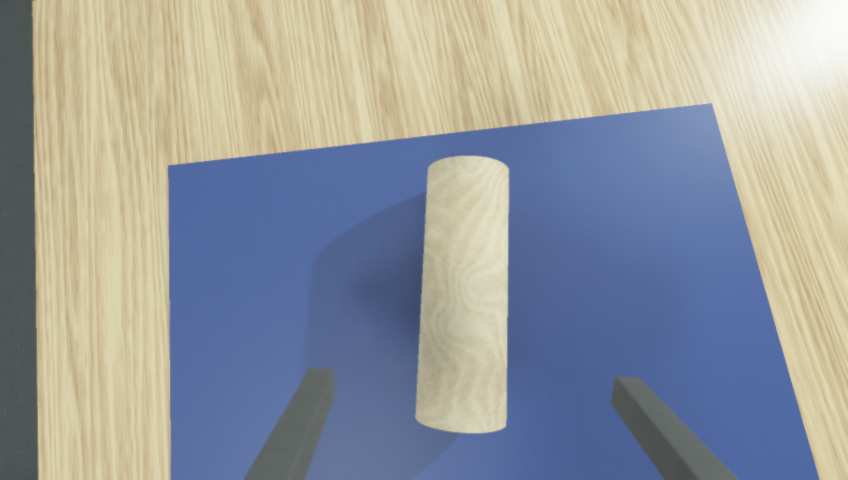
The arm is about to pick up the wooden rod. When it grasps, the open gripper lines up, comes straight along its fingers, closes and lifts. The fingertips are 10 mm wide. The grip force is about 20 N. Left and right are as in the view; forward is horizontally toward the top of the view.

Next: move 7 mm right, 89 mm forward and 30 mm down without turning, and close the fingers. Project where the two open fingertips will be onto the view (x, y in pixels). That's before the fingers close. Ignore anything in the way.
[374, 152] and [576, 158]

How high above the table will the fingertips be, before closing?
47 mm

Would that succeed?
No.

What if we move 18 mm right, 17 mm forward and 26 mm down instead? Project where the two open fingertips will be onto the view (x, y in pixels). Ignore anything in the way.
[398, 325] and [623, 332]

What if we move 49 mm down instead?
[358, 363] and [558, 369]

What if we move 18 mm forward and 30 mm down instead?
[352, 321] and [572, 328]
